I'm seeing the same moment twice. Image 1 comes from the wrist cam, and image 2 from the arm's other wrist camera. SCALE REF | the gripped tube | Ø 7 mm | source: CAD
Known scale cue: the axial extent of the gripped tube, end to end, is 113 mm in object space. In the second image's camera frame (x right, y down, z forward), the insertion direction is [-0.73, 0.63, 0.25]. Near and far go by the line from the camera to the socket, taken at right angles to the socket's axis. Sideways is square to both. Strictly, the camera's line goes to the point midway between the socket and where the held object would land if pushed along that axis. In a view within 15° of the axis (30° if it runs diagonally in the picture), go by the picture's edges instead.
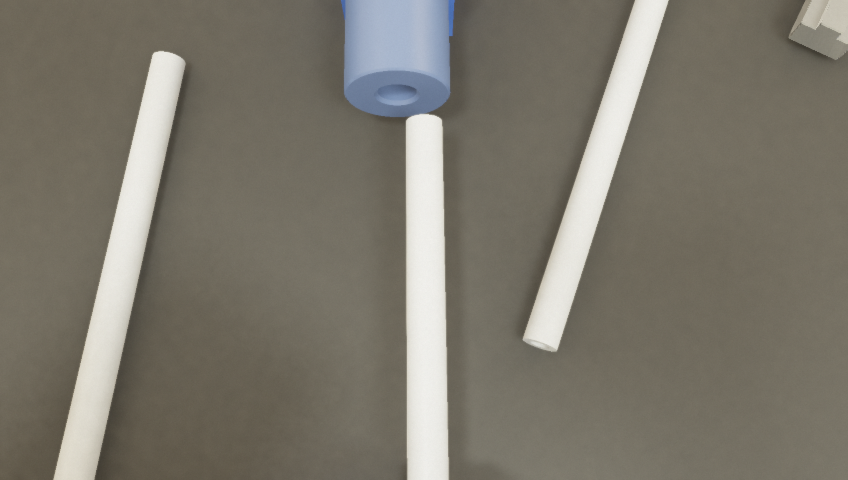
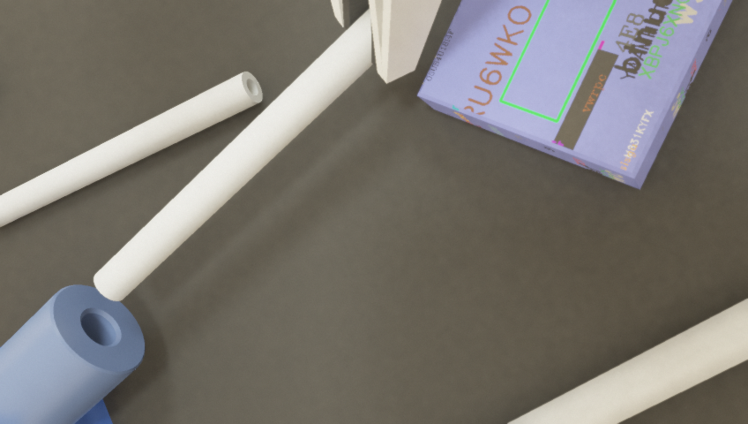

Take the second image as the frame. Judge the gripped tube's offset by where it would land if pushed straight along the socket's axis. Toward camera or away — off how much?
2.7 mm away from the camera.
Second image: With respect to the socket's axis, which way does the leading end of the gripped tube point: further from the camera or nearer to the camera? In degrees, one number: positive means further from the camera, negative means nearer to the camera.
0
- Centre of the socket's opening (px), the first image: [397, 95]
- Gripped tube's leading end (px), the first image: [424, 122]
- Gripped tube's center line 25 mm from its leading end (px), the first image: [425, 246]
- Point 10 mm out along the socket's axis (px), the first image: [397, 142]
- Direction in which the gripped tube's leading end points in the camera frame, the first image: [-0.01, -0.96, 0.27]
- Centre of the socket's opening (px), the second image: [101, 327]
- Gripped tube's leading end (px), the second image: [109, 286]
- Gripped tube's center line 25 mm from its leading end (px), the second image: [195, 204]
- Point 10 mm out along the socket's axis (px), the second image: [134, 295]
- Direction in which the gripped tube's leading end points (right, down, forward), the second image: [-0.73, 0.63, 0.25]
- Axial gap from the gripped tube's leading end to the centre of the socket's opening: 6.0 mm
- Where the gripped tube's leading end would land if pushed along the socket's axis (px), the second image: [90, 304]
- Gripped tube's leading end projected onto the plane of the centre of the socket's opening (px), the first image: [423, 94]
